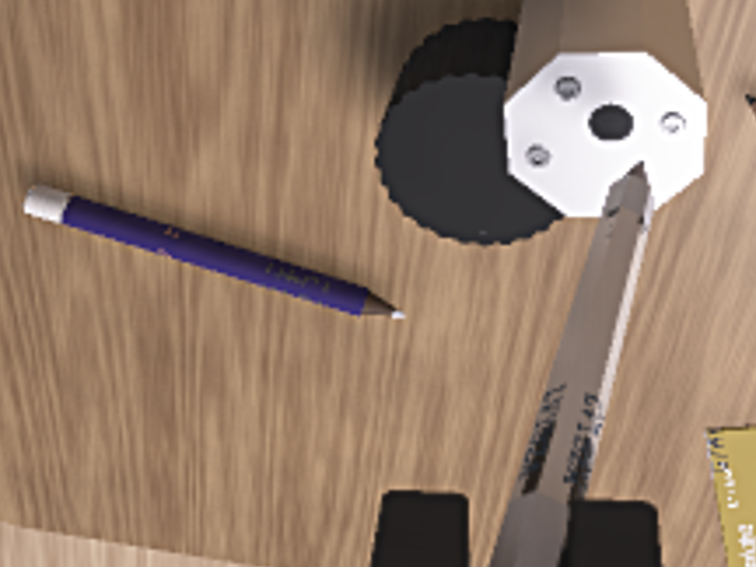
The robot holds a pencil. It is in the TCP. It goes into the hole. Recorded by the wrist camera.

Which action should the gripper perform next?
Swing the pencil's back end 10.3° right and 4.1° away from the camera, pivoting on its leading end. Move the pencil 5.9 mm left and 4.1 mm towards the camera. Then push it straight in.
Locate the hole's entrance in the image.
(611, 123)
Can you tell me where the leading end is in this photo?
(641, 162)
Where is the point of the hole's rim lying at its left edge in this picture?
(588, 123)
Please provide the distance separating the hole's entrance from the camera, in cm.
19.3 cm
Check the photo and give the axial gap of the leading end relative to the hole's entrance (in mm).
8.2
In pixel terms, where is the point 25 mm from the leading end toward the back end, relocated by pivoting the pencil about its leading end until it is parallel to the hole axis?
(645, 246)
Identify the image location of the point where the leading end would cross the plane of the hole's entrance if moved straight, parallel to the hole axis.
(639, 139)
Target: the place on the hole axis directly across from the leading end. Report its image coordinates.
(611, 146)
